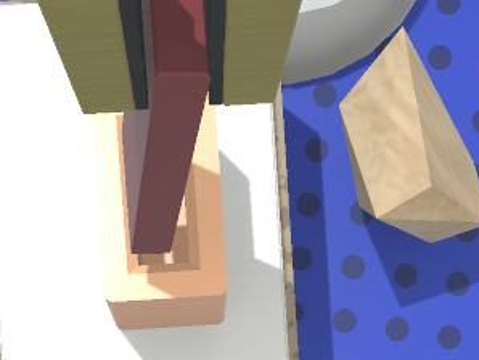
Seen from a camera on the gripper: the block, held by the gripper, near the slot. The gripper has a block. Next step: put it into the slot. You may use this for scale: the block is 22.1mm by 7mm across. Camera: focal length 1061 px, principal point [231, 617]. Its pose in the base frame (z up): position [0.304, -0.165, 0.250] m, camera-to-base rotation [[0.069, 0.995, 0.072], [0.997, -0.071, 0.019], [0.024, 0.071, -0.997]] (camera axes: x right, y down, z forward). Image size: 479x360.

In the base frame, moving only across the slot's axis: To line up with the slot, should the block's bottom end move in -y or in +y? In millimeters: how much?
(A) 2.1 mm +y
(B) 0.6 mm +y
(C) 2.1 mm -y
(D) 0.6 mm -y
A
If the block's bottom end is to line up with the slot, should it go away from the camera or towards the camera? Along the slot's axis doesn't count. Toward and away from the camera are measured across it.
Away
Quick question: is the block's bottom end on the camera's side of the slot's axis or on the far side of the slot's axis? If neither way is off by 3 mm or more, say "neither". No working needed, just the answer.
neither
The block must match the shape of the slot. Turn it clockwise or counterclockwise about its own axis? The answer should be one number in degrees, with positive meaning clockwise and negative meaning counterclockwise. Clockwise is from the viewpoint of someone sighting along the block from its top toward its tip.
0
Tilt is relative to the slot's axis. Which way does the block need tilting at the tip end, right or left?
Right
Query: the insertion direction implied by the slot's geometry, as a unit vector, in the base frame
[0.00, 0.00, -1.00]
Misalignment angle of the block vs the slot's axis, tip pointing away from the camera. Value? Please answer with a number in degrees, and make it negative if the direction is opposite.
-6
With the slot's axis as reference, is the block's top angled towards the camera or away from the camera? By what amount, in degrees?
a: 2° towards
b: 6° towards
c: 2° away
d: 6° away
d
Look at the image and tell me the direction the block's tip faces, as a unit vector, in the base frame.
[0.11, -0.13, -0.98]
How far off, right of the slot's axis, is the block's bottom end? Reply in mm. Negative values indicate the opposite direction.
-2.3
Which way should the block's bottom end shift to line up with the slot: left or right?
Right
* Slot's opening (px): [158, 192]
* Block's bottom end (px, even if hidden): [145, 193]
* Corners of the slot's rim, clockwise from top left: [127, 125], [179, 122], [189, 259], [137, 263]
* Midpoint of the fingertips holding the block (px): [174, 48]
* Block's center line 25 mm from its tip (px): [156, 121]
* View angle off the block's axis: 25°
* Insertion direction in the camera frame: [-0.02, -0.07, 1.00]
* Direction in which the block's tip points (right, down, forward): [-0.15, 0.05, 0.99]
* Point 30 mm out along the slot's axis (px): [149, 129]
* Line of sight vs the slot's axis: 18°
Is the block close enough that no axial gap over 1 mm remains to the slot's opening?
No
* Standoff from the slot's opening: 6.9 mm
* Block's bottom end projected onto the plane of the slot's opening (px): [147, 205]
